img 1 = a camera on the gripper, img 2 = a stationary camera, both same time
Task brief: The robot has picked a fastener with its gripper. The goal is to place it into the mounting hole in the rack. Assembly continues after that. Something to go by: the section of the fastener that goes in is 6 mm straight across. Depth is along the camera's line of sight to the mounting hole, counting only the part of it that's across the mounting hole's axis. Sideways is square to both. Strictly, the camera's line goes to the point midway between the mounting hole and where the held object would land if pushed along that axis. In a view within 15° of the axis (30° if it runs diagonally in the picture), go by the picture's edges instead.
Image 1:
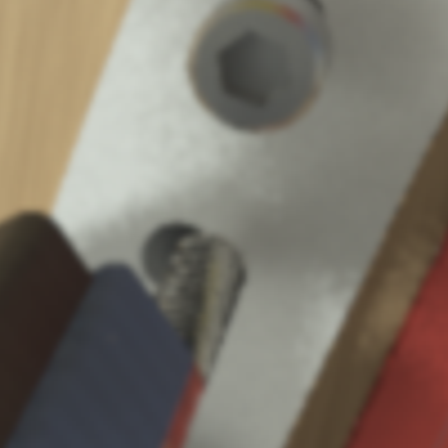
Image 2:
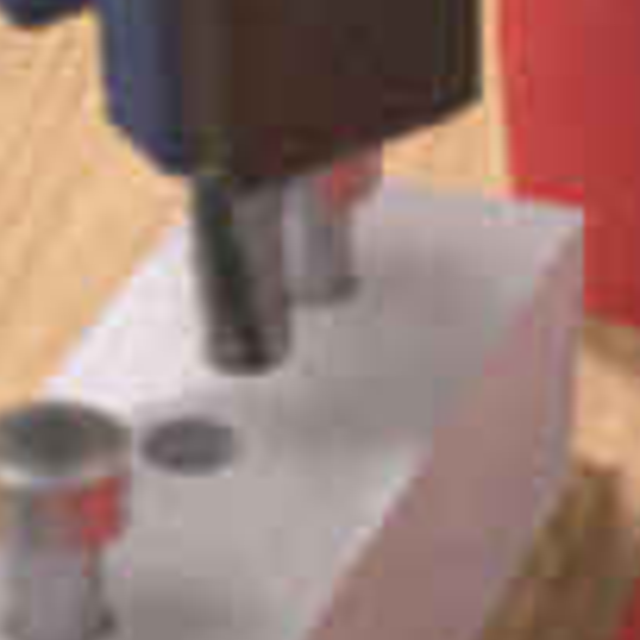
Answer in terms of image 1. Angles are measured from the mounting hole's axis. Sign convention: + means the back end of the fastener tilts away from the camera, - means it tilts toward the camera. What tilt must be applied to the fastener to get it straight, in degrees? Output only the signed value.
-8

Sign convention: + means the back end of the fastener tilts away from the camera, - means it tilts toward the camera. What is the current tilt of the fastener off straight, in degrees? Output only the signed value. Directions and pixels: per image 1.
+8

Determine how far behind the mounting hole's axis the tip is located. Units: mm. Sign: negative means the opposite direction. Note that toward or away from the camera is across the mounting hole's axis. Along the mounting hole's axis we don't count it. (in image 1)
-3.4

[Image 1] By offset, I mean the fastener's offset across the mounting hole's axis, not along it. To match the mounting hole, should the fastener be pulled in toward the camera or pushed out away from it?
Pushed out

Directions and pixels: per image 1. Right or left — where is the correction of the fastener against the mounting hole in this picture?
Left

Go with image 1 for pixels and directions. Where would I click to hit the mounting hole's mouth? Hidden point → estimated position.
x=179, y=260

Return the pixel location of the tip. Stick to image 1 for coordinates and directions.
x=210, y=264

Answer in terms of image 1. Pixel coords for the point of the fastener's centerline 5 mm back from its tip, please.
x=195, y=300

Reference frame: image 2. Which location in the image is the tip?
x=246, y=351

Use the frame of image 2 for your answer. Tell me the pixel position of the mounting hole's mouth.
x=189, y=445

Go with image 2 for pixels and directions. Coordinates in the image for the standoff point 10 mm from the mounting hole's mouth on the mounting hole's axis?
x=187, y=303

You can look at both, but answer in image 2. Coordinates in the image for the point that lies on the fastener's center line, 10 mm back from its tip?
x=237, y=216

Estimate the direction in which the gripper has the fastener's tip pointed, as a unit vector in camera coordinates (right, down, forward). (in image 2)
[0.06, 0.68, 0.73]

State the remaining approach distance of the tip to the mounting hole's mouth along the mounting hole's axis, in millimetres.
5.4 mm

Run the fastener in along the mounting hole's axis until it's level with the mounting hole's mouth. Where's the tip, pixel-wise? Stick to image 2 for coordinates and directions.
x=246, y=426

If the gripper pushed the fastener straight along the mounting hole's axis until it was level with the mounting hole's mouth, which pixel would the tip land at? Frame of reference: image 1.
x=222, y=237

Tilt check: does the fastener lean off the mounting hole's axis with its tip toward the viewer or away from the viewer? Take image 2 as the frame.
Away

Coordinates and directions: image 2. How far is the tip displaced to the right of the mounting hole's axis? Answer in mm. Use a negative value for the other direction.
3.6

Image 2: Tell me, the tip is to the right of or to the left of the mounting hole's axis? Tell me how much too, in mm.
Right, 3.6 mm
